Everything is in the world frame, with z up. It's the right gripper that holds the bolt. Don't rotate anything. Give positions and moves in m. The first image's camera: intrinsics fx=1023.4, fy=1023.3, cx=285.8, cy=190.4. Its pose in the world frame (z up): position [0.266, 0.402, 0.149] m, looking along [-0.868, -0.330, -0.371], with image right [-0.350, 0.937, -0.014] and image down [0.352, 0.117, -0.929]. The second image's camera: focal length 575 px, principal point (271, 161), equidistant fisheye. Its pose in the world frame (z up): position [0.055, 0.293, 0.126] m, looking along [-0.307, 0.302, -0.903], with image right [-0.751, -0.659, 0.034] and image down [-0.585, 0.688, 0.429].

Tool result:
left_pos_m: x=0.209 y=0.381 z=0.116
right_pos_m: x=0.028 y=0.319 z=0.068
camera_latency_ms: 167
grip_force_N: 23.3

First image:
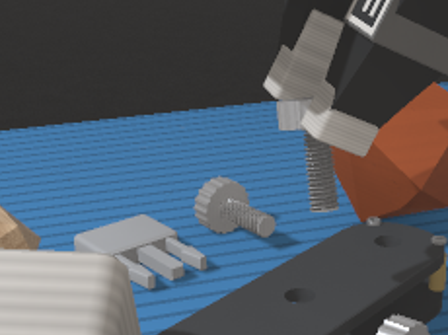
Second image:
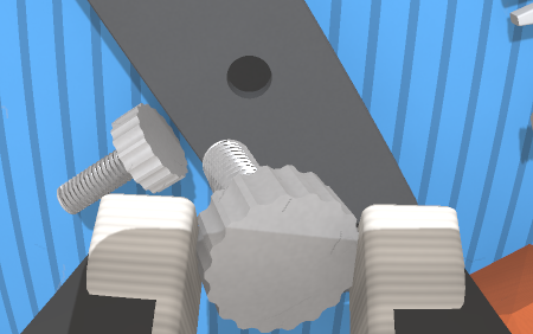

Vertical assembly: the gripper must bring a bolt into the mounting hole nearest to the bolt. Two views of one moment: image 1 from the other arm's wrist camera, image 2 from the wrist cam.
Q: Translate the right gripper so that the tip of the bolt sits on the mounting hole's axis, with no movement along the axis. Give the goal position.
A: x=0.029 y=0.312 z=0.068
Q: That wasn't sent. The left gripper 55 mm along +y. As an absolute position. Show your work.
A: Now at x=0.209 y=0.381 z=0.116
Move by x=0.000 y=0.055 z=0.000
x: 0.209 + 0.000 = 0.209
y: 0.381 + 0.055 = 0.436
z: 0.116 + 0.000 = 0.116
=> x=0.209 y=0.436 z=0.116
